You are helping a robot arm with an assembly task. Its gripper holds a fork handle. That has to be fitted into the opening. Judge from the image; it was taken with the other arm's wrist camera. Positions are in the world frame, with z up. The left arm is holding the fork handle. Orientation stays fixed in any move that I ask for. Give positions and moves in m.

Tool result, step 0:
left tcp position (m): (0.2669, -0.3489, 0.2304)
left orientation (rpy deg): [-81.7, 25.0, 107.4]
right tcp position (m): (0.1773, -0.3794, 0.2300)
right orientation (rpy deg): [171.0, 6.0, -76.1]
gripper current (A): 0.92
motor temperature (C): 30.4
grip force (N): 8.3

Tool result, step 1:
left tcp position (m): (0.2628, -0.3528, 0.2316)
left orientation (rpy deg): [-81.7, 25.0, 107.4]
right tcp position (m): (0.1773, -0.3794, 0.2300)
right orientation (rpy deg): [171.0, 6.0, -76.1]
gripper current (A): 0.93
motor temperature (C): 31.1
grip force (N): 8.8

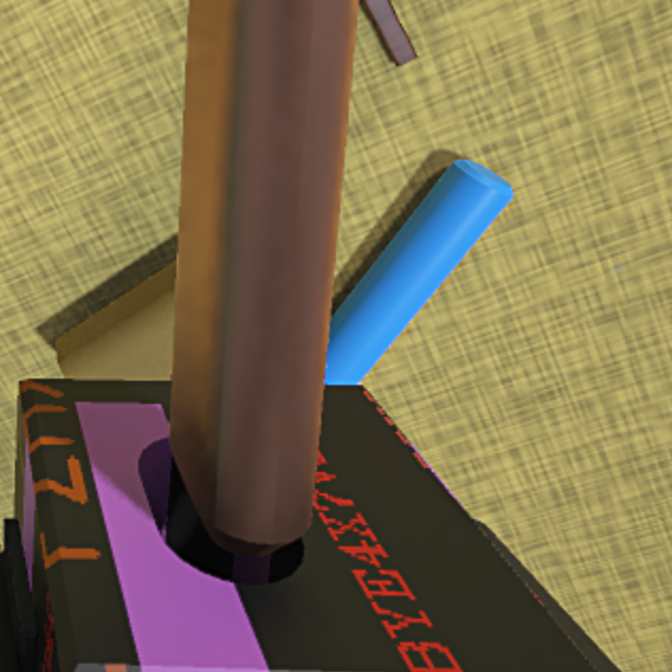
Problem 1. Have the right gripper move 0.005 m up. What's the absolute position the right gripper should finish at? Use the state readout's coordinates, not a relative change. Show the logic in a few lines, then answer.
Now at (0.1773, -0.3794, 0.2300)
Move by (0.0000, 0.0000, 0.0050)
x: 0.1773 + 0.0000 = 0.1773
y: -0.3794 + 0.0000 = -0.3794
z: 0.2300 + 0.0050 = 0.2350
Answer: (0.1773, -0.3794, 0.2350)
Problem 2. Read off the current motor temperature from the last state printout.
31.1 C
